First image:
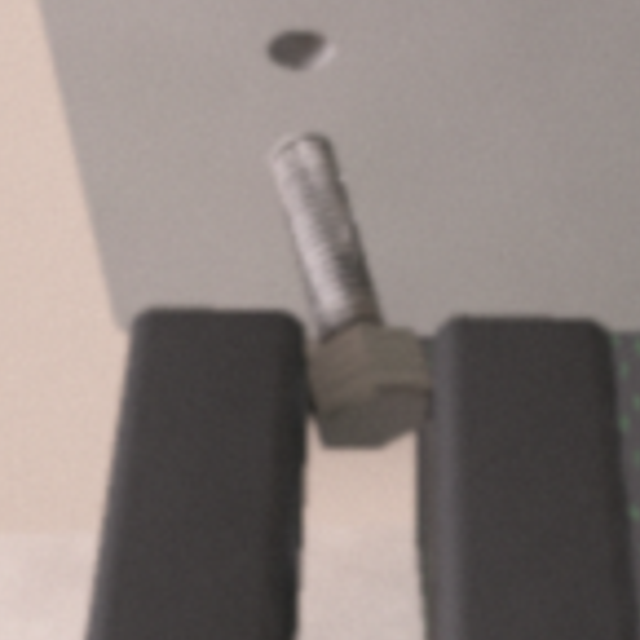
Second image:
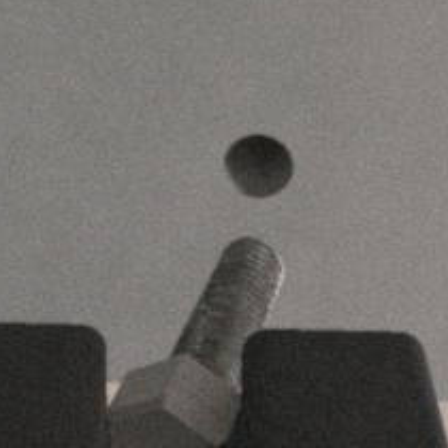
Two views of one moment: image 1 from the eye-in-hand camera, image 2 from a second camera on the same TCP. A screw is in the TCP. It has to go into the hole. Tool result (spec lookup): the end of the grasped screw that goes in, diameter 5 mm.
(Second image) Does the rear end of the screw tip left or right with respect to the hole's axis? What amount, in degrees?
13 degrees left

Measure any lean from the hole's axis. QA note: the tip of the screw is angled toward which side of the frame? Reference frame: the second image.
Right

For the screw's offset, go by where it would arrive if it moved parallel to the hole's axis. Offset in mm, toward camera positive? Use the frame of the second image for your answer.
-2.2 mm

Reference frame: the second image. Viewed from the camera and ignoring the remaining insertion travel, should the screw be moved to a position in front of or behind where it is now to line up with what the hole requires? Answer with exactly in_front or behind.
in_front

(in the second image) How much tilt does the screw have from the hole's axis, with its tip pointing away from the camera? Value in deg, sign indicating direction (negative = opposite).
-3

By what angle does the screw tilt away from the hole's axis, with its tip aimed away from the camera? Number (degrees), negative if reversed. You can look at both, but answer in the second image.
-3

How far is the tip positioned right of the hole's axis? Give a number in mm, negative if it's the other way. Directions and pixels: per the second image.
-0.2
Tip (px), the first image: [301, 151]
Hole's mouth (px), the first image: [299, 50]
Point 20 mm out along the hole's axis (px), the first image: [298, 266]
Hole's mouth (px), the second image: [258, 166]
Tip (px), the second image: [253, 265]
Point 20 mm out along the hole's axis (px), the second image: [255, 300]
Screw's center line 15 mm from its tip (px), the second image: [197, 387]
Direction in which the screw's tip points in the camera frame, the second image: [0.33, -0.29, 0.90]
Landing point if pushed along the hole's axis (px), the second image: [255, 191]
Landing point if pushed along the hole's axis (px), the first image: [301, 34]
